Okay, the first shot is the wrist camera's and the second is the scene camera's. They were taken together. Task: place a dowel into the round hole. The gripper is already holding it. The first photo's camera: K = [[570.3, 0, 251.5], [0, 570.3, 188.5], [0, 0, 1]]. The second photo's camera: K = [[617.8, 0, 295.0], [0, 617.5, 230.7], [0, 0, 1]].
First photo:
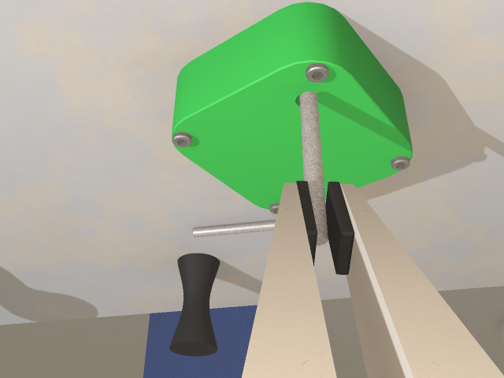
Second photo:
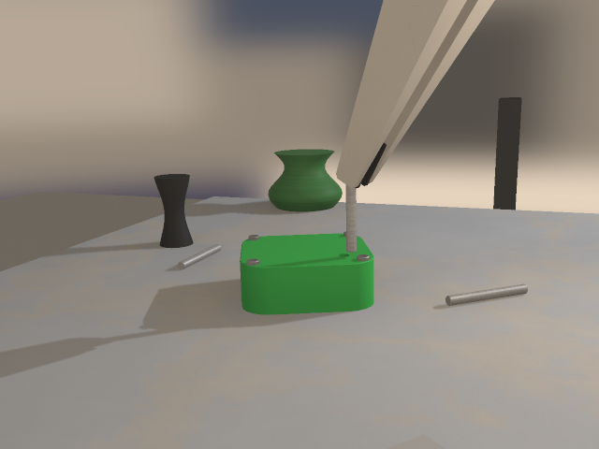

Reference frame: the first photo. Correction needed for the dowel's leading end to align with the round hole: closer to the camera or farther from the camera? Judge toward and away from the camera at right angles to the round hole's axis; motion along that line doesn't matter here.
Farther

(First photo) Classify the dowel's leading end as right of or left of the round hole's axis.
Right

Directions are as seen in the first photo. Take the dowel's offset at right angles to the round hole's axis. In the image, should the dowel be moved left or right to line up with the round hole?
Left
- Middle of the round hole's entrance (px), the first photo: [305, 100]
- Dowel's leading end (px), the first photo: [308, 96]
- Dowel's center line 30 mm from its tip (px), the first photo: [315, 206]
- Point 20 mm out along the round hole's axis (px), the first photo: [309, 168]
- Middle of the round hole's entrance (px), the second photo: [343, 255]
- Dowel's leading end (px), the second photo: [351, 251]
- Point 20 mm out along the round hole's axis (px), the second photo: [343, 207]
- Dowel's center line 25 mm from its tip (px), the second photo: [351, 191]
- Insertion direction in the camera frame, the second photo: [0.02, 0.97, 0.23]
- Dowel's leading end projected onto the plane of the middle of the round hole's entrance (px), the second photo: [351, 256]
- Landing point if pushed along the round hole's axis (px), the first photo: [308, 89]

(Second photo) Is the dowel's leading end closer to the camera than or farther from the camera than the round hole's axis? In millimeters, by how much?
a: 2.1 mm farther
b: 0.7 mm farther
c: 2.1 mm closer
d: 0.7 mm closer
c

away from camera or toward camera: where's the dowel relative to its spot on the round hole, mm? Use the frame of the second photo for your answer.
toward camera, 2.1 mm

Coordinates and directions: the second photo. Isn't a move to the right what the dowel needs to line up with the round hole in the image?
No

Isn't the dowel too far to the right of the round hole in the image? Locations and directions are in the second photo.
Yes
